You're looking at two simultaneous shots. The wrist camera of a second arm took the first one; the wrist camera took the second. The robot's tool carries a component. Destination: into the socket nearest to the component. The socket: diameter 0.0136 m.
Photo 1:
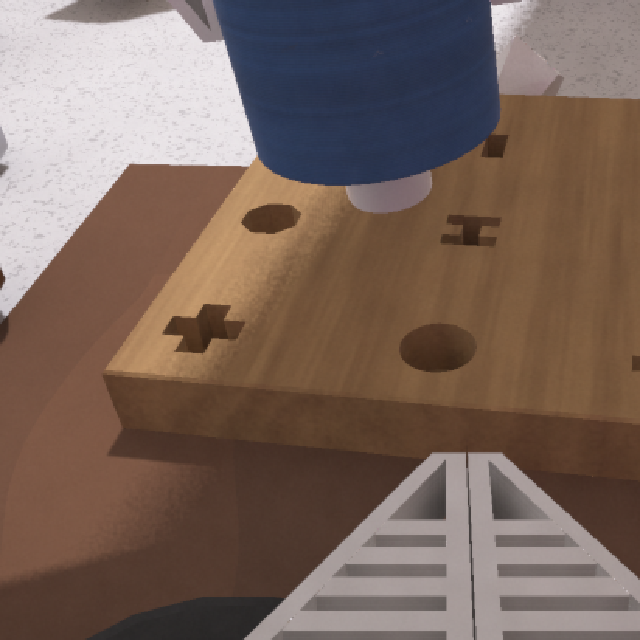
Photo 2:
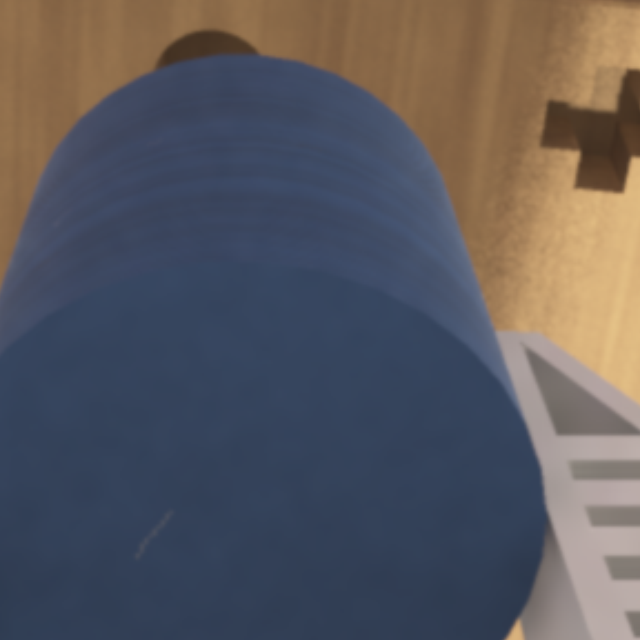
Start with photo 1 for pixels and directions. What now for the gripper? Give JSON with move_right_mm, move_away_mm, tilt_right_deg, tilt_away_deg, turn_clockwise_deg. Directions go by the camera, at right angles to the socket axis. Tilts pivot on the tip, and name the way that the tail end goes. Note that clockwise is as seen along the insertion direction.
{"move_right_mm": 5.9, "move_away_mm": -1.7, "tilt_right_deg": 5, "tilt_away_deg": -1, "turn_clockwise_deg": 0}
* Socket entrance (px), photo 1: [437, 347]
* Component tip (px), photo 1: [390, 192]
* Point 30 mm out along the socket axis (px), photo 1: [429, 195]
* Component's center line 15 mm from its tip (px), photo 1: [372, 99]
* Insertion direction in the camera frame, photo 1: [0.04, 0.75, 0.66]
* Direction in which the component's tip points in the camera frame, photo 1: [0.13, 0.76, 0.64]
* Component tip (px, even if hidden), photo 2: [240, 206]
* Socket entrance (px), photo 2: [211, 89]
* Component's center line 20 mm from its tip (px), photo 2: [239, 312]
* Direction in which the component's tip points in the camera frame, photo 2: [0.03, -0.40, 0.91]
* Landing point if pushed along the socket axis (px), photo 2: [266, 97]
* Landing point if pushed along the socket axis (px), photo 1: [403, 343]
